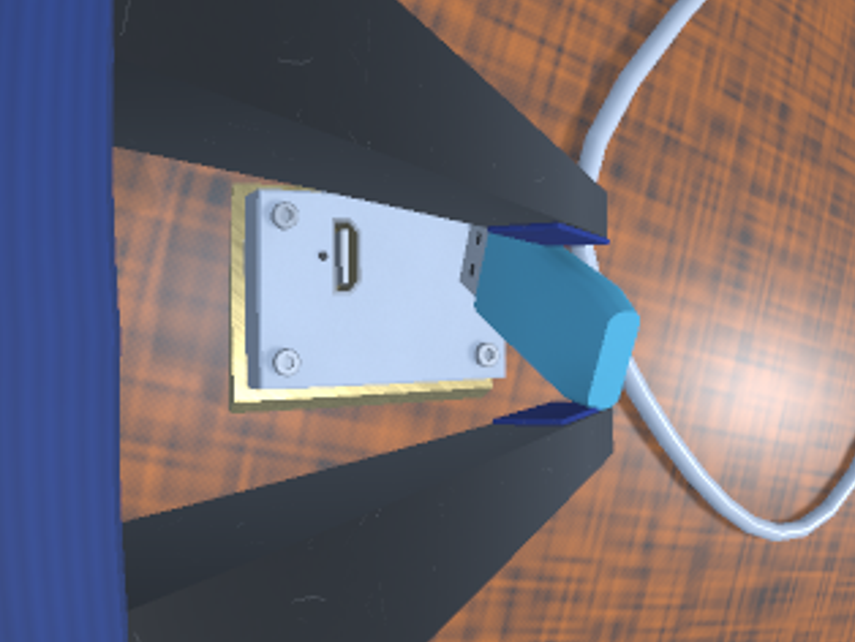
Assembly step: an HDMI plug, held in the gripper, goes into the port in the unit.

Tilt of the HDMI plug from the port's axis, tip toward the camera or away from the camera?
away
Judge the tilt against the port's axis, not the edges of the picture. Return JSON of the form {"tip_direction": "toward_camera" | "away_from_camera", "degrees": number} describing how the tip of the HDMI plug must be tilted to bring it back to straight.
{"tip_direction": "toward_camera", "degrees": 6}
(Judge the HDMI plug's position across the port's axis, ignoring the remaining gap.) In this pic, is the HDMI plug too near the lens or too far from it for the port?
Too far
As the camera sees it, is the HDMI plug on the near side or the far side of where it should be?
the far side
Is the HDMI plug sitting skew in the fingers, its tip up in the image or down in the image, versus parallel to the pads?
up
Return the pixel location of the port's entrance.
(346, 256)
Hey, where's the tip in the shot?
(476, 246)
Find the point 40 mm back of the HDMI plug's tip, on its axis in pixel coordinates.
(591, 342)
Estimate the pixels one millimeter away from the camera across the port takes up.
4.4
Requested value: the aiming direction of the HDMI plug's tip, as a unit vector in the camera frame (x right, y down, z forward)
[-0.55, -0.42, 0.73]
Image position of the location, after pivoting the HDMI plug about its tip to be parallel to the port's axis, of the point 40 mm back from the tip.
(607, 222)
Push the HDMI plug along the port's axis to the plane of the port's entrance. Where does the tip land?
(405, 259)
